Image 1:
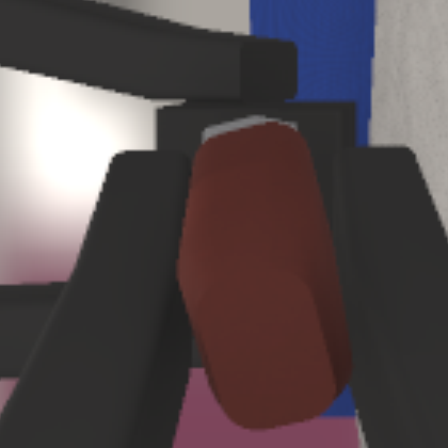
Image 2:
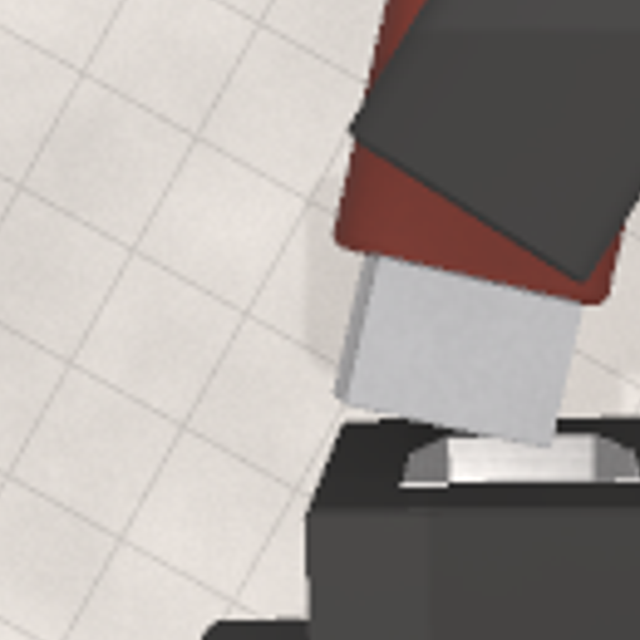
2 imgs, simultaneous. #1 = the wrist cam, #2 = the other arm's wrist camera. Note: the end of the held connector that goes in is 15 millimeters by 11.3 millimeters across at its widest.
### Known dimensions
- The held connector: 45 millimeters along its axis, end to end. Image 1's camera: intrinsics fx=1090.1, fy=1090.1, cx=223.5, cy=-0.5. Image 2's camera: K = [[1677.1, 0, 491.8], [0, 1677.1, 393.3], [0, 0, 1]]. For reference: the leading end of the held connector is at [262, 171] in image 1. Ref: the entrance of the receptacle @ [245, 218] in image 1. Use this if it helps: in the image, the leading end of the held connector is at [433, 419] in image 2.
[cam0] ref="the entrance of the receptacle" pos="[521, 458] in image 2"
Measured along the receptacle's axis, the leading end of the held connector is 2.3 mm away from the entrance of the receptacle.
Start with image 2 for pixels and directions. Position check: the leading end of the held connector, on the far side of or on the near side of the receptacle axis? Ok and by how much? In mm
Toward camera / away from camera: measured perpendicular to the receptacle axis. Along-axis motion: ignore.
far side, 2.8 mm
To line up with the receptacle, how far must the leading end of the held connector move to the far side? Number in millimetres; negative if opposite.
-2.8
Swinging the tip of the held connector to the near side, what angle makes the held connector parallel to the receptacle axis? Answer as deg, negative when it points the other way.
-11
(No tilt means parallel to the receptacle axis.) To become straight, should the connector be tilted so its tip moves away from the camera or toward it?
It should be tilted so its tip moves away from the camera.
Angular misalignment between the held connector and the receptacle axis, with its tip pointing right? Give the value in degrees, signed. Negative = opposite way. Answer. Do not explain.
-14
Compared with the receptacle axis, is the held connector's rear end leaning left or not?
no
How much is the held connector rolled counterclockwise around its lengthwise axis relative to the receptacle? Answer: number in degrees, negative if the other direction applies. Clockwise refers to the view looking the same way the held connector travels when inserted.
13
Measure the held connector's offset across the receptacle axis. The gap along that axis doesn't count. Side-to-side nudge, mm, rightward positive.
6.3 mm
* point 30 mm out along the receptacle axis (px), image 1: [188, 264]
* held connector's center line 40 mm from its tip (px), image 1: [265, 326]
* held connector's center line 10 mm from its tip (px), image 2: [464, 286]
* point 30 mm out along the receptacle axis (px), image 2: [517, 31]
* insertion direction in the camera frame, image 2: [0.01, 0.97, 0.23]
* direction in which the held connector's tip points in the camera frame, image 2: [-0.23, 0.97, 0.04]
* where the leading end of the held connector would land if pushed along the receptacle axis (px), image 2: [434, 449]
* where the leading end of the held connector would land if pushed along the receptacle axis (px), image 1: [265, 169]
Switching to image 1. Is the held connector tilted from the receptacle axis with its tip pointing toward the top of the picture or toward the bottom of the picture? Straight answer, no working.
up
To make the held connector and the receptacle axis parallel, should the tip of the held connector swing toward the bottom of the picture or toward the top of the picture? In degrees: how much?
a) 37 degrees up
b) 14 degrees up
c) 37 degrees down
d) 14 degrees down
d
